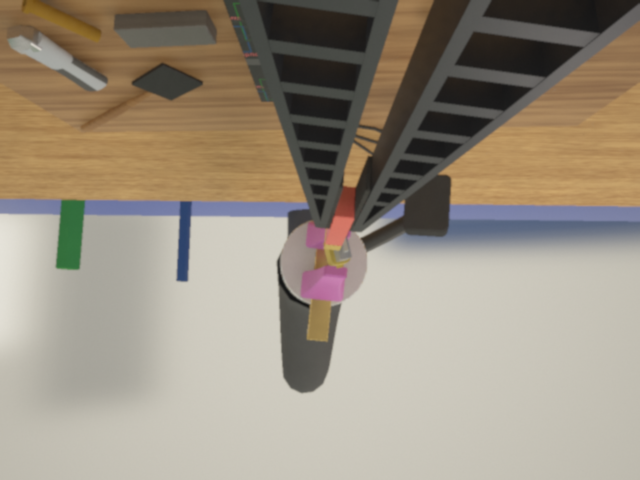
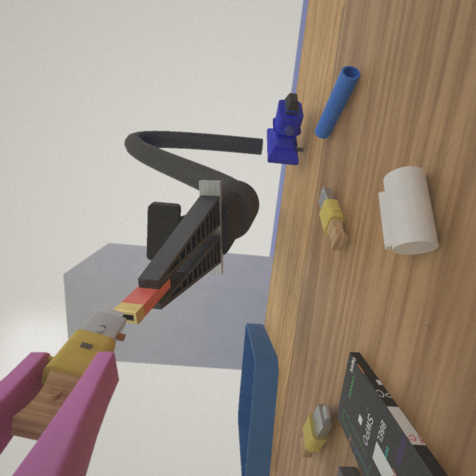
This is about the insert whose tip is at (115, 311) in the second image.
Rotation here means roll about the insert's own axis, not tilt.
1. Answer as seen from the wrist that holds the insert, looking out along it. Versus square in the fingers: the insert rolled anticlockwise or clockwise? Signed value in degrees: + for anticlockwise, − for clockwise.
-19
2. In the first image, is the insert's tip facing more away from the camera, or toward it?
toward
